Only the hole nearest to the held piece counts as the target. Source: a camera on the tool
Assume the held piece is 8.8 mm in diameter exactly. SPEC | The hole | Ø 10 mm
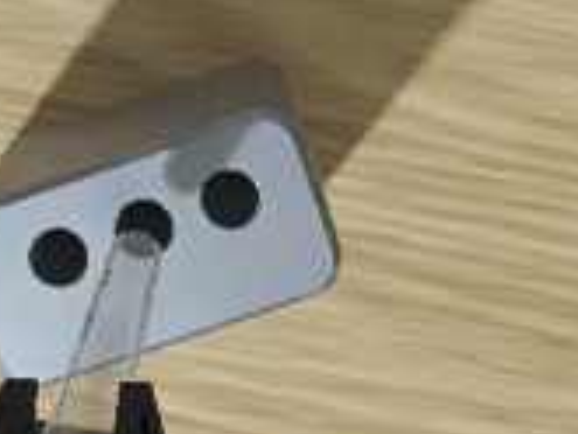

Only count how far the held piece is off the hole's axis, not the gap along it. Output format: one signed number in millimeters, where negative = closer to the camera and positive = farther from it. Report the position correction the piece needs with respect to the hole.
-1.5
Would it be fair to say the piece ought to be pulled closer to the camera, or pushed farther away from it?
pulled
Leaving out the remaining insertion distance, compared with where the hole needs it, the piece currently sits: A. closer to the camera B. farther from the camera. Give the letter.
B
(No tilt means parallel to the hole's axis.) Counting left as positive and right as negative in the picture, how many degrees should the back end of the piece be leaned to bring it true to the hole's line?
-2°
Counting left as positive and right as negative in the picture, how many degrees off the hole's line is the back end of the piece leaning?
2°
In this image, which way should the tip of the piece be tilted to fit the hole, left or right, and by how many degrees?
Left, 2 degrees
